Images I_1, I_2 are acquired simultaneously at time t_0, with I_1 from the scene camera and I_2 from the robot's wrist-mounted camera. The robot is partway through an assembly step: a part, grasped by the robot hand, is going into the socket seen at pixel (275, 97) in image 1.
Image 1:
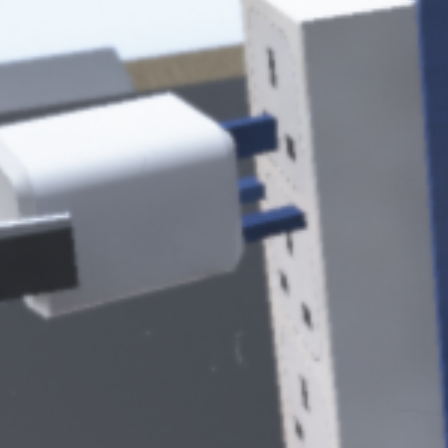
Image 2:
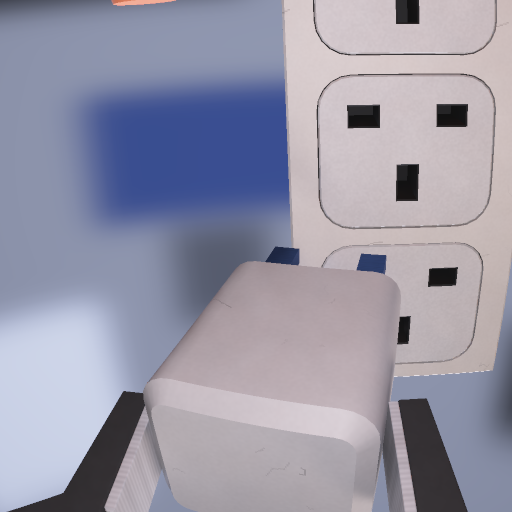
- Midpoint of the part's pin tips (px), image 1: (277, 162)
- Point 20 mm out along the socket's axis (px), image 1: (194, 111)
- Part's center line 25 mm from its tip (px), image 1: (176, 185)
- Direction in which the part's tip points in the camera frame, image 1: [0.91, -0.19, 0.36]
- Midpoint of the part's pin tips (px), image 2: (330, 289)
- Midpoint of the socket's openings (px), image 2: (401, 308)
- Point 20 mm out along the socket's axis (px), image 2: (410, 350)
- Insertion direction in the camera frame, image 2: [0.08, -0.25, 0.97]
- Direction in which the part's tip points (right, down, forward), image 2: [0.26, -0.26, 0.93]
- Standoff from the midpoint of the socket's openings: 5 mm
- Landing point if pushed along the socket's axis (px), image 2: (330, 280)
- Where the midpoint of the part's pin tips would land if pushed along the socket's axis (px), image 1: (300, 158)

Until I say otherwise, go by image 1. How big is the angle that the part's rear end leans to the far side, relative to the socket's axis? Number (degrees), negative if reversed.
-10

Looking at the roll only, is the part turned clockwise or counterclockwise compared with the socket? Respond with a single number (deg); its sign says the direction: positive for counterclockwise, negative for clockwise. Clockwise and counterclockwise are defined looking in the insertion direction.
-1

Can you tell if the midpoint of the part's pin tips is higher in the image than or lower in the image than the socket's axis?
Lower

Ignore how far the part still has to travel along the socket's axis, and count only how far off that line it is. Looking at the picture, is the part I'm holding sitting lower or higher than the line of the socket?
lower

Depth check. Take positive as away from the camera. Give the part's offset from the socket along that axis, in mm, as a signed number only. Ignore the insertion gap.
-16

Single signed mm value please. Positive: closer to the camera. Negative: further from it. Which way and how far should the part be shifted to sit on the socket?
-16

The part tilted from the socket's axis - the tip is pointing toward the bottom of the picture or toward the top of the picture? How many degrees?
2° up

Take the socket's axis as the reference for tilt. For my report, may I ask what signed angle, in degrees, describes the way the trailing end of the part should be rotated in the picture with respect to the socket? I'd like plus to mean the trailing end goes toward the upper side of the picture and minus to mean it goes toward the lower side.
+2°
